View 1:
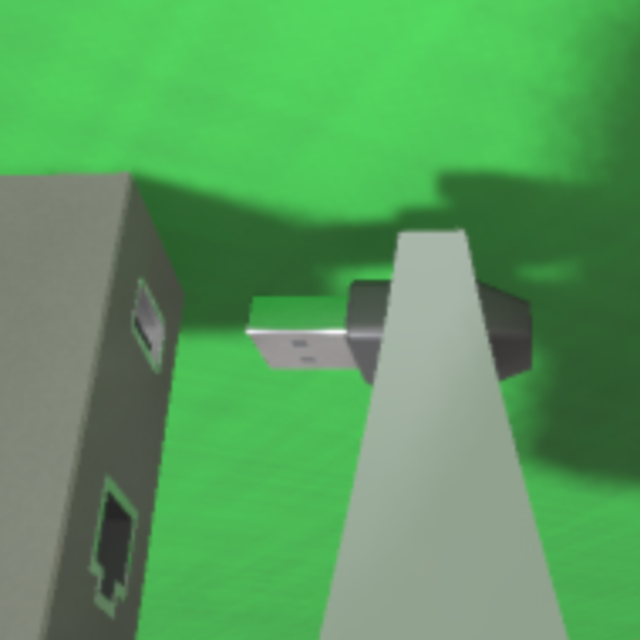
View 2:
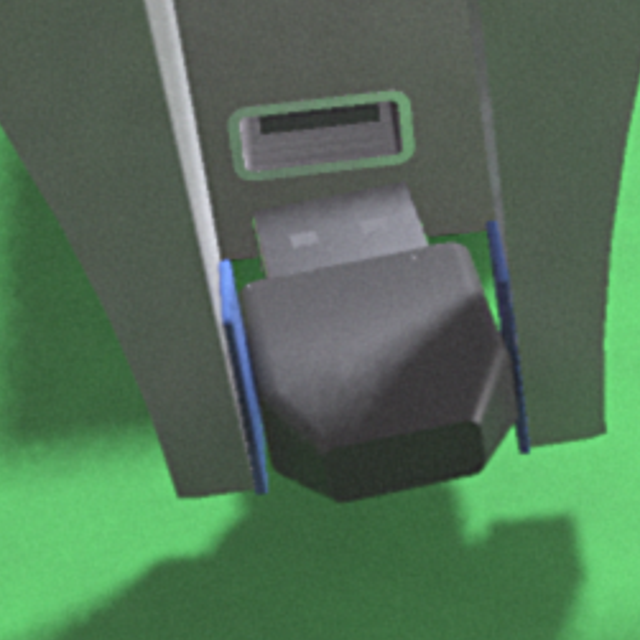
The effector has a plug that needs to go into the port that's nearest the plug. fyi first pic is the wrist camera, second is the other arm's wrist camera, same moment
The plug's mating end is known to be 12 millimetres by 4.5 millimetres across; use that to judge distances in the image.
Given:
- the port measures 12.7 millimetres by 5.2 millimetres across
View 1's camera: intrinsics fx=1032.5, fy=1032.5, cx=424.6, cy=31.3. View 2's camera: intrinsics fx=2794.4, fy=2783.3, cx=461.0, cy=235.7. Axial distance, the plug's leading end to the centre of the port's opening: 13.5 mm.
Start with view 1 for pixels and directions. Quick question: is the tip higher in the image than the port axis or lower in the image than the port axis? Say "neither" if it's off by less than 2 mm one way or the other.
neither

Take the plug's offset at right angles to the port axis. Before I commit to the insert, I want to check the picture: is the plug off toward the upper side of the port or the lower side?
It's off toward the lower side in the picture.

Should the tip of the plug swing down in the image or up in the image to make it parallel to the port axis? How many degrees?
2 deg down

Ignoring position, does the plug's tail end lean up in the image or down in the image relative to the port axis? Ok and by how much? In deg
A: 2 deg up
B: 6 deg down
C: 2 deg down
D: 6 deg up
C

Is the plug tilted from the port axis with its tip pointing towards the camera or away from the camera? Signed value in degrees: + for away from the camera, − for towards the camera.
+7

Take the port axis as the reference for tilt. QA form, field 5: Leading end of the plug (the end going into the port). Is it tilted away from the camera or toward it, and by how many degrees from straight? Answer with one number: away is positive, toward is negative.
7°

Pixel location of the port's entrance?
[149, 326]

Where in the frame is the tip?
[260, 332]

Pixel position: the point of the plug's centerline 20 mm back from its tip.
[424, 334]

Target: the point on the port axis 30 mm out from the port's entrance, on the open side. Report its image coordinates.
[396, 320]

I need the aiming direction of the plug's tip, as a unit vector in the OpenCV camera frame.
[-0.99, 0.02, 0.12]

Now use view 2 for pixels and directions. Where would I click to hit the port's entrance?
[321, 135]

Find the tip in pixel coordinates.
[332, 220]

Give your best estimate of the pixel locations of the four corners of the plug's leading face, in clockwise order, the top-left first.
[249, 210], [406, 179], [414, 229], [259, 261]

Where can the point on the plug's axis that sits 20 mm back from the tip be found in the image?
[374, 360]

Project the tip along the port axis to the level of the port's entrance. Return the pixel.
[321, 123]

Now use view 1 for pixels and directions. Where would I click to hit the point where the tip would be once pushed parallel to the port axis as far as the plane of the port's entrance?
[147, 335]
